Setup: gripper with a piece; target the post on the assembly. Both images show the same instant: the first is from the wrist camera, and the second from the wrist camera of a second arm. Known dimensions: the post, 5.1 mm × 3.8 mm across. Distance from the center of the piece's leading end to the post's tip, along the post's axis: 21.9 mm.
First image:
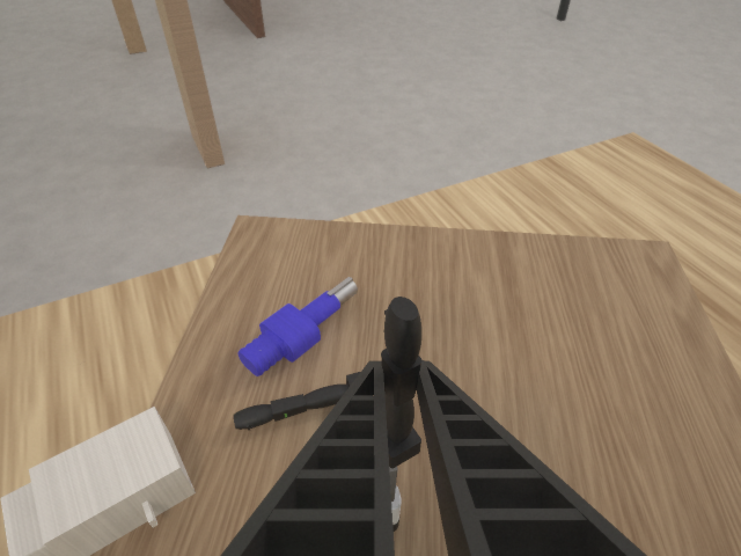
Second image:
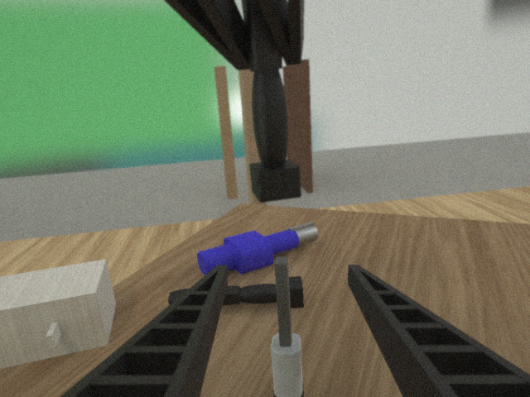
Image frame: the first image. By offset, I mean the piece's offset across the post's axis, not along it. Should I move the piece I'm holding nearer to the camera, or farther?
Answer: I should move it farther.

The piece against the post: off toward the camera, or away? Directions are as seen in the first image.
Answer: toward the camera

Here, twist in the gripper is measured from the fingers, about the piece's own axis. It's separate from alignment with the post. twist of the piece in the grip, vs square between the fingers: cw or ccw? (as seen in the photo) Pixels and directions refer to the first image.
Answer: ccw

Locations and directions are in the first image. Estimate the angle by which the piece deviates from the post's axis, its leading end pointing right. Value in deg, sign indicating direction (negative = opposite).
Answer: +0.8

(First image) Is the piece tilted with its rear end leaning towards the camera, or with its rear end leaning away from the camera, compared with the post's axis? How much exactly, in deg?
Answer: 0.3° towards

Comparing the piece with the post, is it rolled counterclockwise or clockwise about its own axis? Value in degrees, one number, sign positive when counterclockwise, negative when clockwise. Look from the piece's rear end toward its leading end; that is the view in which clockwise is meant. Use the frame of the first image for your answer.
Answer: +18.9

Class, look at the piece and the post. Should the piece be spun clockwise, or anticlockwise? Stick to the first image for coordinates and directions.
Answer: clockwise

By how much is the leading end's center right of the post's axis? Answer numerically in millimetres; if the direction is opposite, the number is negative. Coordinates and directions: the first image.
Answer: +0.9

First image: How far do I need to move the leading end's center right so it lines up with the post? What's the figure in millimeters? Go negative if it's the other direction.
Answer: -0.9

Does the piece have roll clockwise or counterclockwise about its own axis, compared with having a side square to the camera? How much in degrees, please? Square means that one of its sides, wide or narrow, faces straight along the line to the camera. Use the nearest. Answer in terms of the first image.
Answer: 35.7° counterclockwise

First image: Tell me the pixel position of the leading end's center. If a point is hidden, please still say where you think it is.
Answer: x=395, y=445

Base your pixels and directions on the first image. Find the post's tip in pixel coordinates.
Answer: x=391, y=464

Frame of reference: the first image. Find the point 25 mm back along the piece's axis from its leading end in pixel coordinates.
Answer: x=398, y=406

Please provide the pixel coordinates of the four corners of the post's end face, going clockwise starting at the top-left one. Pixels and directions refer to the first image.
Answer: x=384, y=459, x=394, y=457, x=398, y=470, x=388, y=472

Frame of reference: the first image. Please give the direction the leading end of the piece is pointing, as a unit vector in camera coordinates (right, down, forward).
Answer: [0.01, 0.71, 0.71]

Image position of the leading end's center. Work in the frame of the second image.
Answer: x=275, y=194

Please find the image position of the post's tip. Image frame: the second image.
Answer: x=281, y=260

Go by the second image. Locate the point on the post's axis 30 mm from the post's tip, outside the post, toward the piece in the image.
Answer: x=275, y=163

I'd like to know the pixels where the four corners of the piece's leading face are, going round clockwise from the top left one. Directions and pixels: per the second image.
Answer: x=251, y=191, x=289, y=186, x=302, y=197, x=259, y=203

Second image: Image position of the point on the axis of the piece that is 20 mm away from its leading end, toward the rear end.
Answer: x=270, y=120

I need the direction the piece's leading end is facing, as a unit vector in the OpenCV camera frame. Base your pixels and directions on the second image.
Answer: [0.08, 0.95, 0.30]

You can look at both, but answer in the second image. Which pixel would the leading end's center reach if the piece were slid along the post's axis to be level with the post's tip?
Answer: x=279, y=265

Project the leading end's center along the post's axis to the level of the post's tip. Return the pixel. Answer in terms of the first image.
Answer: x=393, y=473
